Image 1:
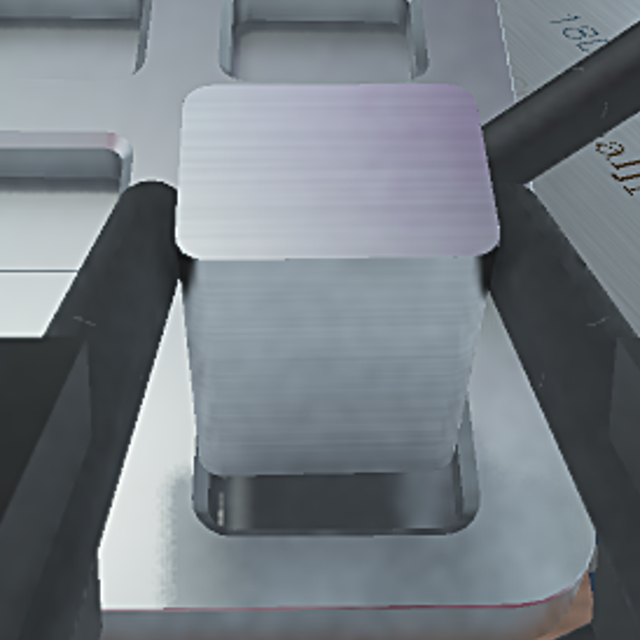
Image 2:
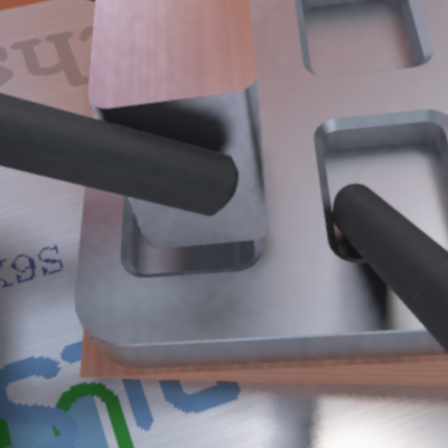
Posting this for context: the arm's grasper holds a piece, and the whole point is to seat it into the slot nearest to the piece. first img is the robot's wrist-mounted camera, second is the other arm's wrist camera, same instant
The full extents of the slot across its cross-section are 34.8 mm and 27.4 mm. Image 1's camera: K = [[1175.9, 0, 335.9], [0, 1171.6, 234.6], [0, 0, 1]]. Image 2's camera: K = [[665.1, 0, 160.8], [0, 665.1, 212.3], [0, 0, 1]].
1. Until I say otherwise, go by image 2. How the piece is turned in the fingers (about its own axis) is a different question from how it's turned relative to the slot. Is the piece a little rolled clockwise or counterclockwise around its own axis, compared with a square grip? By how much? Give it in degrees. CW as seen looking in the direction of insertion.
2 degrees counterclockwise

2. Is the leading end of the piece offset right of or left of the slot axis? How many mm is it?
4 mm right

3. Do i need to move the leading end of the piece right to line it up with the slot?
No

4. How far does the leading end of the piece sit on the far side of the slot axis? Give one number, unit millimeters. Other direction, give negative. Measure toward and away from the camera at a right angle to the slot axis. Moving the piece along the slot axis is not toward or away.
1

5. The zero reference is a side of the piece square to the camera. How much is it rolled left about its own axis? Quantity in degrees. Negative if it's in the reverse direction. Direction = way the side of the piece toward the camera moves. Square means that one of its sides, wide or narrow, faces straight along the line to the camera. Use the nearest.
8
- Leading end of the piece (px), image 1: [324, 388]
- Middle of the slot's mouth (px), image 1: [334, 432]
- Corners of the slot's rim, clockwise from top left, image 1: [214, 353], [449, 352], [468, 521], [205, 523]
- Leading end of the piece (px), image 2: [203, 178]
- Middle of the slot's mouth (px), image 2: [190, 199]
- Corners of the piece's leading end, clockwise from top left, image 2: [145, 126], [258, 112], [271, 238], [143, 250]
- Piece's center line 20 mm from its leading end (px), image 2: [190, 119]
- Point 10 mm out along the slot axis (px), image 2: [183, 173]
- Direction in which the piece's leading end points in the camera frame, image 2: [0.18, 0.54, 0.82]
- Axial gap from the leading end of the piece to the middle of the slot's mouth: 5 mm
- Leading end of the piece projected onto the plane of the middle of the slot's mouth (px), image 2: [206, 192]
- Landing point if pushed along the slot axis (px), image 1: [323, 409]
